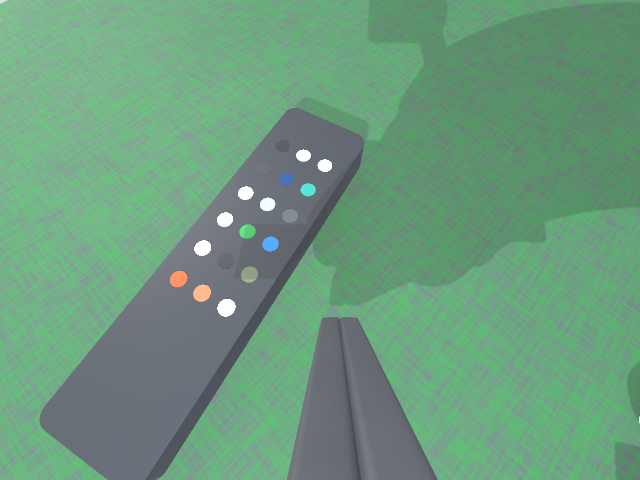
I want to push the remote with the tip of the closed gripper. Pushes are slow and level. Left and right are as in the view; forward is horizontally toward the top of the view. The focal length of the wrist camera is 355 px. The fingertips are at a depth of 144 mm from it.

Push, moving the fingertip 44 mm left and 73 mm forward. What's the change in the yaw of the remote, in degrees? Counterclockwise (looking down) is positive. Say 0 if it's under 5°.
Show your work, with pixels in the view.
The push goes from (339, 324) to (247, 174).
In the view, it goes mostly up.
The center of mass is at (235, 261).
The push's line passes right of the center of mass.
Pushing up, right of the center of mass, turns it counterclockwise.
Answer: 29

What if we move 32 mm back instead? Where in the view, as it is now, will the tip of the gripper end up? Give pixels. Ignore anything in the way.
(341, 411)

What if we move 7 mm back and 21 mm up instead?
(343, 330)

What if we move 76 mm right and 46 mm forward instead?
(499, 224)
